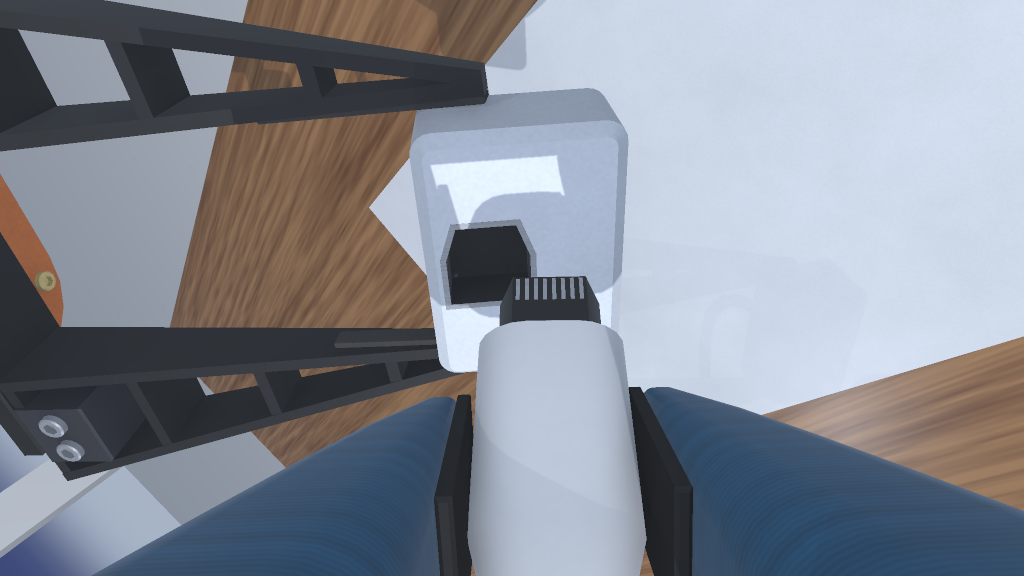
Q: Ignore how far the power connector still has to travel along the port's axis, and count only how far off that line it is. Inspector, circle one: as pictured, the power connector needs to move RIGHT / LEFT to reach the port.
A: Left
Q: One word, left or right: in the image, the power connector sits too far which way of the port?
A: right
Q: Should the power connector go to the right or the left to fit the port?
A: It should go to the left.
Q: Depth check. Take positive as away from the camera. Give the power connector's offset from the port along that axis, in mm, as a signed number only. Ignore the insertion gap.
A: -4.5
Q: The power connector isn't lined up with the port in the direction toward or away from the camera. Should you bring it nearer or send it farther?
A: Farther
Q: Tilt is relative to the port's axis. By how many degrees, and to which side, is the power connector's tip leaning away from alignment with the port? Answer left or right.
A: 7 degrees, right
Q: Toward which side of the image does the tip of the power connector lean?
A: Right
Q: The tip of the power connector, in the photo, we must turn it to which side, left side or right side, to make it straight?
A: left
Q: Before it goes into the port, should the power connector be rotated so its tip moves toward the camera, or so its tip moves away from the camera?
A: It should be rotated so its tip moves away from the camera.
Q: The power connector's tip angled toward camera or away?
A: toward
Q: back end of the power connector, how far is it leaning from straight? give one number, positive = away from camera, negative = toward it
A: +15°
